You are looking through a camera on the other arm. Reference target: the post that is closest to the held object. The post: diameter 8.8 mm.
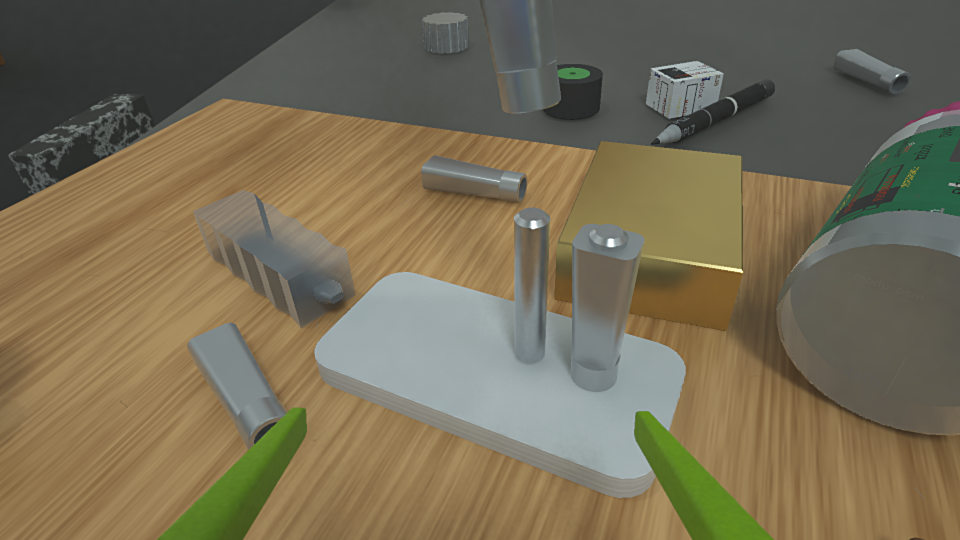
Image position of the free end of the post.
[532, 214]
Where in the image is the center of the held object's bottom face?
[531, 105]
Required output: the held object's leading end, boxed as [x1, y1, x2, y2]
[502, 96, 561, 113]
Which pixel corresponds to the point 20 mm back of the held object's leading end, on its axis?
[516, 6]
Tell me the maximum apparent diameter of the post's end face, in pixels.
26 px
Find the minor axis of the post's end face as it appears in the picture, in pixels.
14 px
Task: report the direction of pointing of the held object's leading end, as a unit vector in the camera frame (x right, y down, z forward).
[0.19, 0.87, 0.45]
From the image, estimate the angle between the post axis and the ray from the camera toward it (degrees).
59°
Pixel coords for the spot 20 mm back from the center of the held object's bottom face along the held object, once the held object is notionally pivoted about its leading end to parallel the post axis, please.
[533, 7]
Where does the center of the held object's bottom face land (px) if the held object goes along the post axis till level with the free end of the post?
[530, 211]
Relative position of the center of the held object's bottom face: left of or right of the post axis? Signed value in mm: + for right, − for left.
-0.5
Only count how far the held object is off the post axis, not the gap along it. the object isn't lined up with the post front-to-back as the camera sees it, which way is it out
back, away from the camera
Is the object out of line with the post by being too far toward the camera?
No
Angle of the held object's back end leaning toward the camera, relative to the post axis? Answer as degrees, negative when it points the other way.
-9
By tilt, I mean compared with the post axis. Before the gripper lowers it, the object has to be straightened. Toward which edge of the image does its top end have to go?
Right
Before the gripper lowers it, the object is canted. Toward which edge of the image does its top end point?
Left
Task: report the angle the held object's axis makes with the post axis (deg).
13°
